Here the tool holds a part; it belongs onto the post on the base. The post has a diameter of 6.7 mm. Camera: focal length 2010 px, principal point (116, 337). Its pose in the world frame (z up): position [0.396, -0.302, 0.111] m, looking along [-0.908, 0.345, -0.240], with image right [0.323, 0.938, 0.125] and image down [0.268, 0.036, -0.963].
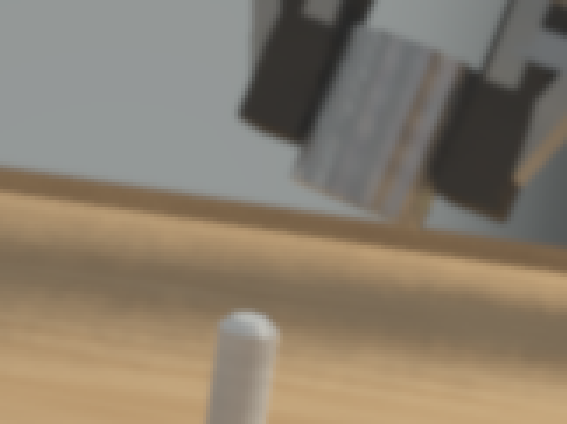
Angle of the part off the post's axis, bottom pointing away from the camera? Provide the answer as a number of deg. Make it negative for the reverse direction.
-10.9
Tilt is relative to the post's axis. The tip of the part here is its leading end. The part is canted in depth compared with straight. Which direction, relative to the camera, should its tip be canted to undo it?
Away from the camera
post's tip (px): (250, 317)
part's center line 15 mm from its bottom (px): (409, 70)
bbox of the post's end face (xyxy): [232, 312, 268, 322]
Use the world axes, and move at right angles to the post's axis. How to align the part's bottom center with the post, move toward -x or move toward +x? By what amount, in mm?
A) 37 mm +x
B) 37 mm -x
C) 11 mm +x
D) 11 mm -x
D
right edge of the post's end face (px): (268, 320)
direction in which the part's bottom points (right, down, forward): [-0.37, 0.93, 0.07]
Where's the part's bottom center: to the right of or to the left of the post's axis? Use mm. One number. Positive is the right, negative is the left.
9
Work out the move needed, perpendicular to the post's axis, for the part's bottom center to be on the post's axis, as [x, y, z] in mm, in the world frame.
[-10.8, -5.1, 0.0]
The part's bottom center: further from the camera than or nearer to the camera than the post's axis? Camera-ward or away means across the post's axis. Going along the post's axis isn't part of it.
nearer
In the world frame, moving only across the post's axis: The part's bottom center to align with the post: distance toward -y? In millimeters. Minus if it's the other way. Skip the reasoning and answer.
5
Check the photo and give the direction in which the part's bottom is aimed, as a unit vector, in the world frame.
[0.07, -0.29, -0.96]
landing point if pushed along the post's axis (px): (333, 345)
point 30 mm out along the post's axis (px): (289, 46)
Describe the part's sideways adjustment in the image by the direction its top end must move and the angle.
Left, 13.2°
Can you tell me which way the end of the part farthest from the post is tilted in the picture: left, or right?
Right
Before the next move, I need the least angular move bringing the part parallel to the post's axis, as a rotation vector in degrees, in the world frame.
[17, 4, 0]
